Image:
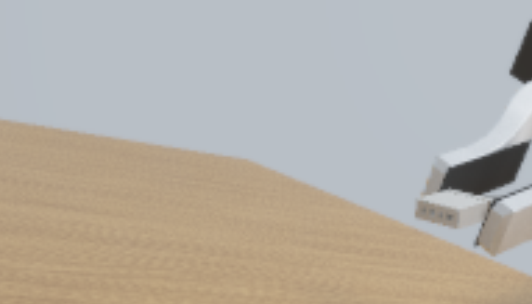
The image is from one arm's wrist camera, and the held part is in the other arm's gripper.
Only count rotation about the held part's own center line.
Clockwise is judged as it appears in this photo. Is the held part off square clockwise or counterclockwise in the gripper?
counterclockwise
